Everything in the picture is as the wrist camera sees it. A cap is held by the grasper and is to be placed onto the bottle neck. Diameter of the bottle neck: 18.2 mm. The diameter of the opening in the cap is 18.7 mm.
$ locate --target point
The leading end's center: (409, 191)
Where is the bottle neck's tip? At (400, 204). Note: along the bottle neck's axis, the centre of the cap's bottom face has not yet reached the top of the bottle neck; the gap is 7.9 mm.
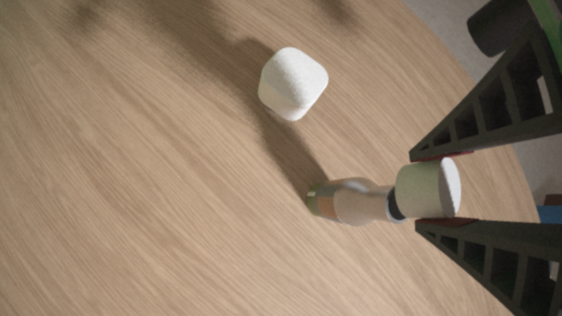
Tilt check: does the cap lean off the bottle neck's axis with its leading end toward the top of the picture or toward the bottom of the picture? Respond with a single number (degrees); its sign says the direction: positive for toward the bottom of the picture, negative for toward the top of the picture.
+3
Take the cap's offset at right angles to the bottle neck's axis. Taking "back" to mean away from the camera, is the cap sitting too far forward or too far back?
too far forward
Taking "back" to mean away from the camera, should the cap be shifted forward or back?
back
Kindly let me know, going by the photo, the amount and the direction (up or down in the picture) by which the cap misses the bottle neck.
Up, 5.6 mm
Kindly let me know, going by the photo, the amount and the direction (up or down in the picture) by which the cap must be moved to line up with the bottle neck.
Down, 5.6 mm
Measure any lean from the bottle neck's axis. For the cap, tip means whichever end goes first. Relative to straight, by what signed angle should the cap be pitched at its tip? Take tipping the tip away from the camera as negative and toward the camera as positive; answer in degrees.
-17°
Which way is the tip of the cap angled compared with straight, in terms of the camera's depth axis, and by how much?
Toward the camera, 17°
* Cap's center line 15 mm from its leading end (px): (437, 188)
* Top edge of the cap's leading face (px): (407, 165)
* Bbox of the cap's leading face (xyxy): [394, 165, 421, 218]
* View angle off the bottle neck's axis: 37°
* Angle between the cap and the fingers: 18°
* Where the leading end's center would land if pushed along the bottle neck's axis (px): (399, 191)
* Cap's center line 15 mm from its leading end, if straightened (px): (431, 190)
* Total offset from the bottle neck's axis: 5.7 mm
